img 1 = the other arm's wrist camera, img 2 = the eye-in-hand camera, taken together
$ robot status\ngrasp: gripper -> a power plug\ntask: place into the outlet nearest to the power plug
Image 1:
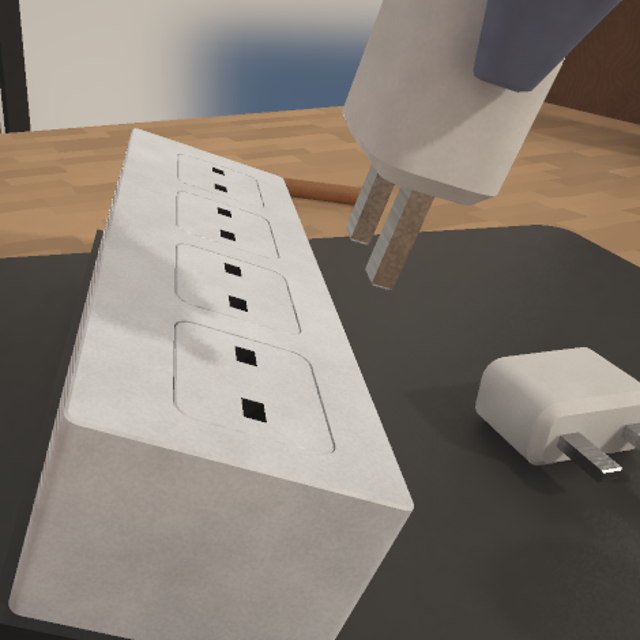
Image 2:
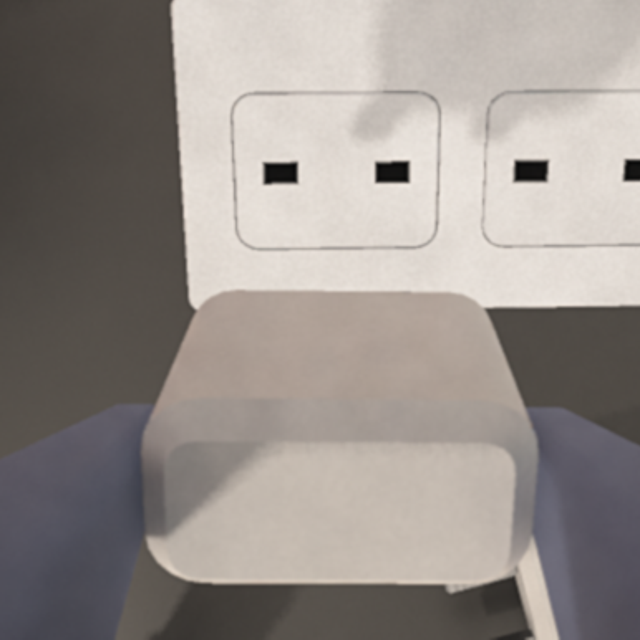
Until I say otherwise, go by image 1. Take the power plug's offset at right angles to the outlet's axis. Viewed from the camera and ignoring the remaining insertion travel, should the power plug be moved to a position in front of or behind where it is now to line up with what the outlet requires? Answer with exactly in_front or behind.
in_front

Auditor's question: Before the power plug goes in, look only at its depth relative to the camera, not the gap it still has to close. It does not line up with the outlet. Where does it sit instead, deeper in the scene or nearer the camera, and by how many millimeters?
Deeper in the scene, 4.4 mm

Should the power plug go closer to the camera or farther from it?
Closer

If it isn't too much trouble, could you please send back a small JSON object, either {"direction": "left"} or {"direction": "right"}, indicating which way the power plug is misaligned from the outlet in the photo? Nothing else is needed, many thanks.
{"direction": "right"}

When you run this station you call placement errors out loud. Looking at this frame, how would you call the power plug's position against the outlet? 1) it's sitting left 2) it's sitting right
2

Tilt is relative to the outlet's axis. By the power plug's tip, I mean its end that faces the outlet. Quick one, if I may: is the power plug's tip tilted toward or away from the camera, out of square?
Away

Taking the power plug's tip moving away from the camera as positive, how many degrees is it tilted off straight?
2°

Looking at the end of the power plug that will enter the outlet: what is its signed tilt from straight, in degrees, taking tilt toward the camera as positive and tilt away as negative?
-2°

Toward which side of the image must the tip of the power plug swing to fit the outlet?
Left
